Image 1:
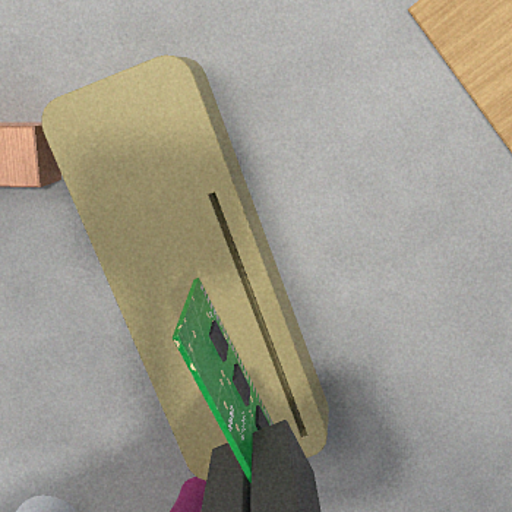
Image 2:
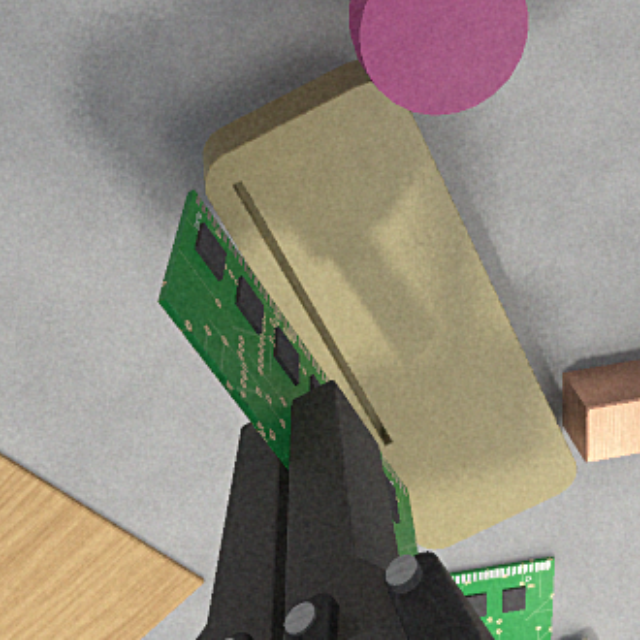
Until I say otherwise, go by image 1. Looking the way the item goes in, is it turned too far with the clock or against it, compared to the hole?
Against it

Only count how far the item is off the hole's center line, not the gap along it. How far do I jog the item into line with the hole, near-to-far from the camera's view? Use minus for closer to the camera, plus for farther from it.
-13.5 mm

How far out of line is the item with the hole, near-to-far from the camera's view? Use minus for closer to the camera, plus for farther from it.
+13.5 mm

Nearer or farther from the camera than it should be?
farther

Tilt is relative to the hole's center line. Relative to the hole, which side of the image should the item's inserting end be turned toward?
Right

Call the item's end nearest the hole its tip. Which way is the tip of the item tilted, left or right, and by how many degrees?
Left, 6 degrees

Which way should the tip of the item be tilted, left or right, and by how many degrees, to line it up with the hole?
Right, 6 degrees

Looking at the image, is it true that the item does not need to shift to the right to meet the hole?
Yes

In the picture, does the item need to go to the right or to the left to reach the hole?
It needs to go to the left.
